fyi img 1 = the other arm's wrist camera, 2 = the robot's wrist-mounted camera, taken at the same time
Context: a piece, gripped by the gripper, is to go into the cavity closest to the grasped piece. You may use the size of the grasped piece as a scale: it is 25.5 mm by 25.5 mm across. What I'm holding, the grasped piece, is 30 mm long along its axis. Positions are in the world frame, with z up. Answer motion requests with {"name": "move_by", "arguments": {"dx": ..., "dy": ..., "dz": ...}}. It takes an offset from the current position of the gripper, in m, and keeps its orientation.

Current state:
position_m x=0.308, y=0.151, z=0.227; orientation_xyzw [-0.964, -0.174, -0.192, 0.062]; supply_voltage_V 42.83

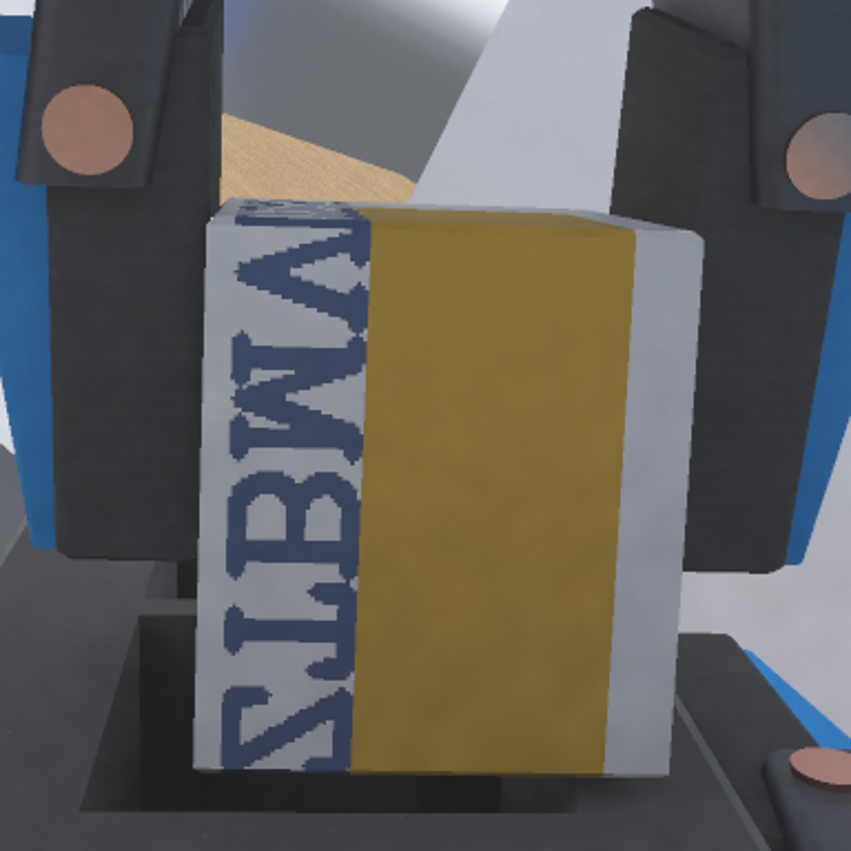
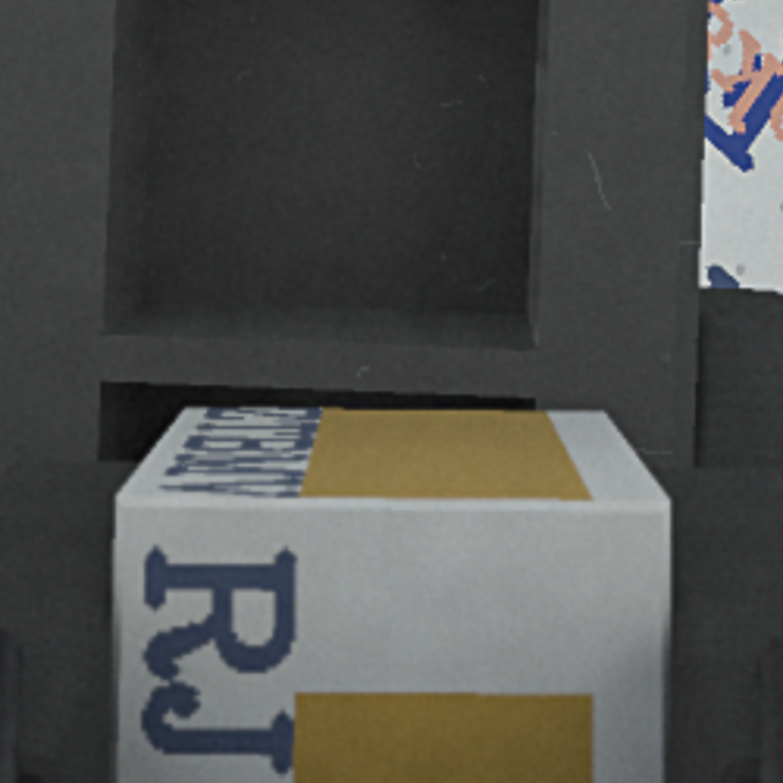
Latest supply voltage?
42.83 V
